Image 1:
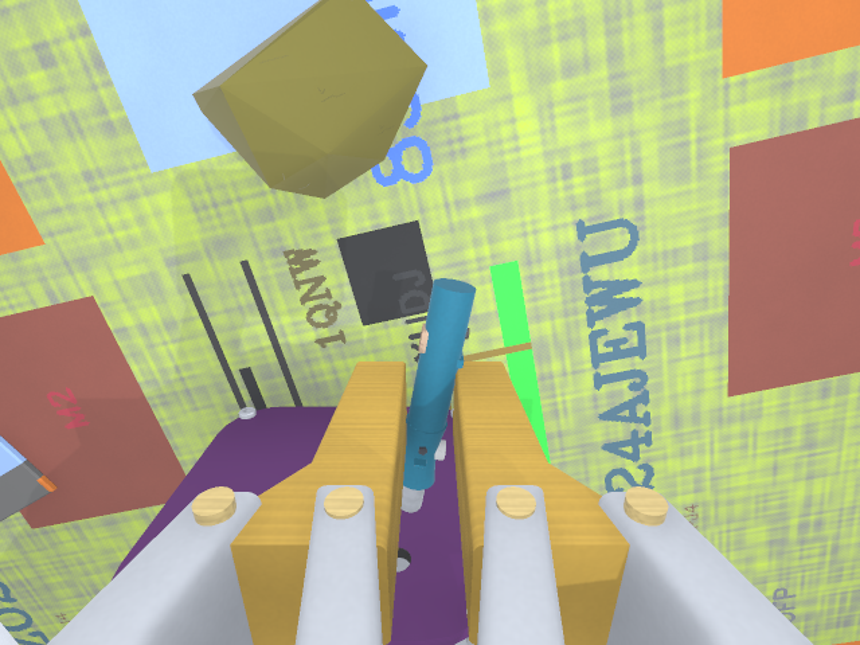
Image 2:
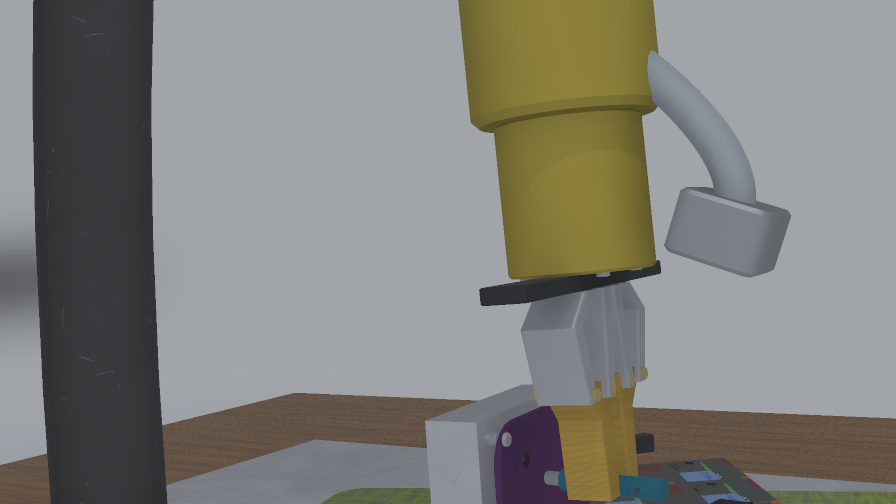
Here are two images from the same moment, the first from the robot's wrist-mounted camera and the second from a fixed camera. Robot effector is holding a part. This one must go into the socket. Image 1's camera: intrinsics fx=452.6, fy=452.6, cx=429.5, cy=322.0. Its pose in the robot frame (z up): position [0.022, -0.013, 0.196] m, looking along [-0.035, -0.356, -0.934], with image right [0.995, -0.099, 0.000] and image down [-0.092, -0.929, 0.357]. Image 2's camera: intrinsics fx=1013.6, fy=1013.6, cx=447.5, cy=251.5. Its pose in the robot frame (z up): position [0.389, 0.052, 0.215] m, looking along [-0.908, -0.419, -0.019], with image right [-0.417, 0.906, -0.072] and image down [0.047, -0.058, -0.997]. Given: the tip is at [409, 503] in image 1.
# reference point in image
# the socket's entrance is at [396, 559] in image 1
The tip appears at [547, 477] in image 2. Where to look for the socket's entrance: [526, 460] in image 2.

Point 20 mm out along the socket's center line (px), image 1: [394, 486]
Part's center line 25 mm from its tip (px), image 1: [429, 409]
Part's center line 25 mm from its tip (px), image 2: [601, 483]
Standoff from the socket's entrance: 10 mm
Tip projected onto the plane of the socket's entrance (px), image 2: [524, 475]
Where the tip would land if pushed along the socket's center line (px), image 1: [410, 538]
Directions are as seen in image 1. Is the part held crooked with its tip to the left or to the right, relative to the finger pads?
Left
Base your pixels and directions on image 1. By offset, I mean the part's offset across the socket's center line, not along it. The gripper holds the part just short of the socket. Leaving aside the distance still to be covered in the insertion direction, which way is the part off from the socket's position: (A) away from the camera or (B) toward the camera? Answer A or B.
A
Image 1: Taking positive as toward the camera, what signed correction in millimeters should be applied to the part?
+6 mm
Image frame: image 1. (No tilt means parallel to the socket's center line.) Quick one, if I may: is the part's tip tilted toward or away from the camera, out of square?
Away
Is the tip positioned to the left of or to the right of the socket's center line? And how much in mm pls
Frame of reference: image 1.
3 mm right
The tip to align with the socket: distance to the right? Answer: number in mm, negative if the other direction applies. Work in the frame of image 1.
-3
